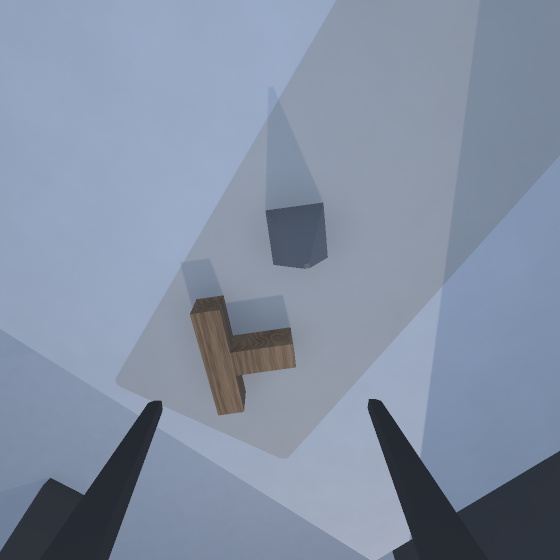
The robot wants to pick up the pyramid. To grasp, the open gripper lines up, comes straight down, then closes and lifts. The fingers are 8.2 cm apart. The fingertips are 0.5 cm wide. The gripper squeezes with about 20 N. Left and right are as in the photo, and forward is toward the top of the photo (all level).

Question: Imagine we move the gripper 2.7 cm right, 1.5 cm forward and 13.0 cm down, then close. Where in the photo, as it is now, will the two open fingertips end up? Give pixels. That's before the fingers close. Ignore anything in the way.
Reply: [247, 259] and [359, 259]

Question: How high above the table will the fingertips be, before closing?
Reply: 5.6 cm

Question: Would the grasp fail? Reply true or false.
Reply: false
